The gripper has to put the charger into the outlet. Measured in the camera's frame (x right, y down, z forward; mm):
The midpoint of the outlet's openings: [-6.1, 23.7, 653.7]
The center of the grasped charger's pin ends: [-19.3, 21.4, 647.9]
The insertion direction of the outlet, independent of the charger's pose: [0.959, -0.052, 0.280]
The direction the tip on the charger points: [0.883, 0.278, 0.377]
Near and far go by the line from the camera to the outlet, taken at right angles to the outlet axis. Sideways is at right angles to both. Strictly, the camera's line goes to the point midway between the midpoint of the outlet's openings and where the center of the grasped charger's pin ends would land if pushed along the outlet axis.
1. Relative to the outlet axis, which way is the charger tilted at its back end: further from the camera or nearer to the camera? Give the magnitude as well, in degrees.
8° nearer
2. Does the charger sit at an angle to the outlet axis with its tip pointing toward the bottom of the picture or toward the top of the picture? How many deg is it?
19° down
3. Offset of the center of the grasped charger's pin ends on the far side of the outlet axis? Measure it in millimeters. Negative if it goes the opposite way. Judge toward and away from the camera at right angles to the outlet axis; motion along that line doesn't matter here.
-2.0
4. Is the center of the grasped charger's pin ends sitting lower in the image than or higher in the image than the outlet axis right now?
Higher
